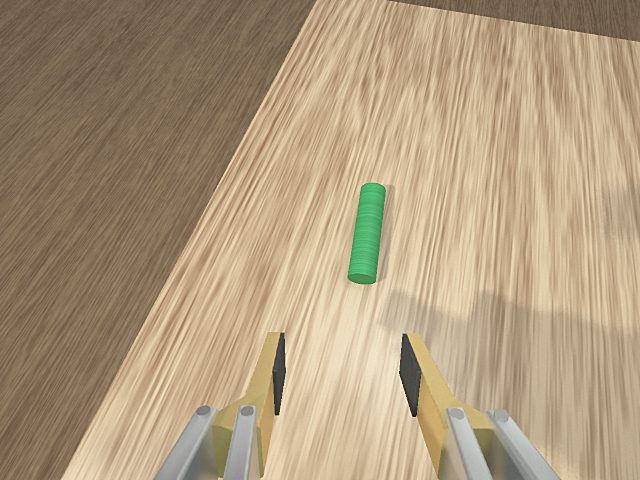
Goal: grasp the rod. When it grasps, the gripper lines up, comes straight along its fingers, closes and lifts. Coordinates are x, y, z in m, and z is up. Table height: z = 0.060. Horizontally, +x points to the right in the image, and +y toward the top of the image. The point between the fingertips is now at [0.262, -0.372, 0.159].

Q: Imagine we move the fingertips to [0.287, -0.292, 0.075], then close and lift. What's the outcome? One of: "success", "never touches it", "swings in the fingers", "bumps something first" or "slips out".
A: success

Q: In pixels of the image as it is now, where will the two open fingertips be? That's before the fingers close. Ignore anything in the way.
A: [330, 268] and [400, 268]

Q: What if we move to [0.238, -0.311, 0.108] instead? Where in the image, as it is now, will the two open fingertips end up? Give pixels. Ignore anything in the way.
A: [263, 275] and [343, 276]

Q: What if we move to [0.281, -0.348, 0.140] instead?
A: [322, 315] and [421, 316]

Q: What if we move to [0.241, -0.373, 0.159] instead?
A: [244, 353] and [359, 354]

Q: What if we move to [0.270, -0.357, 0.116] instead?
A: [305, 339] and [396, 339]

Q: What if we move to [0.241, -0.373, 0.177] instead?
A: [235, 348] and [362, 349]

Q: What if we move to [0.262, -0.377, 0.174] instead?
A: [281, 357] and [408, 358]

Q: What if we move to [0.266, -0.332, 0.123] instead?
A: [300, 297] and [389, 298]

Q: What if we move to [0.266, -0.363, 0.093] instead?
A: [300, 354] and [385, 355]
